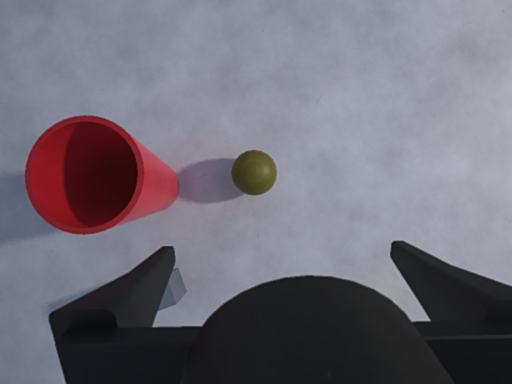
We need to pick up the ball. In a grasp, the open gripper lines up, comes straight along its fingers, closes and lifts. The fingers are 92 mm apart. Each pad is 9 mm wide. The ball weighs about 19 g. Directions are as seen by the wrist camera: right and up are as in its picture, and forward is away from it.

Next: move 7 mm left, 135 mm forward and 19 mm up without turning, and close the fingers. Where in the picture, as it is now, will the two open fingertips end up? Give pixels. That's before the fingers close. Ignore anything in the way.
(208, 200) and (313, 197)

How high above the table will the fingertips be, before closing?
16 mm

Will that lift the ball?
No

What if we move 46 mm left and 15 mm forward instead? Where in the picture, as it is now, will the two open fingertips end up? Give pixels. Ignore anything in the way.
(86, 247) and (279, 243)

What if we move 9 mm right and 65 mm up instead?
(197, 102) and (412, 97)

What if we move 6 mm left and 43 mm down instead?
(160, 355) and (375, 350)

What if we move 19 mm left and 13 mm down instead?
(129, 284) and (345, 280)

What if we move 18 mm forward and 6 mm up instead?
(185, 233) and (373, 229)

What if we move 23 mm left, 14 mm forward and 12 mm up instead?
(133, 221) and (328, 217)
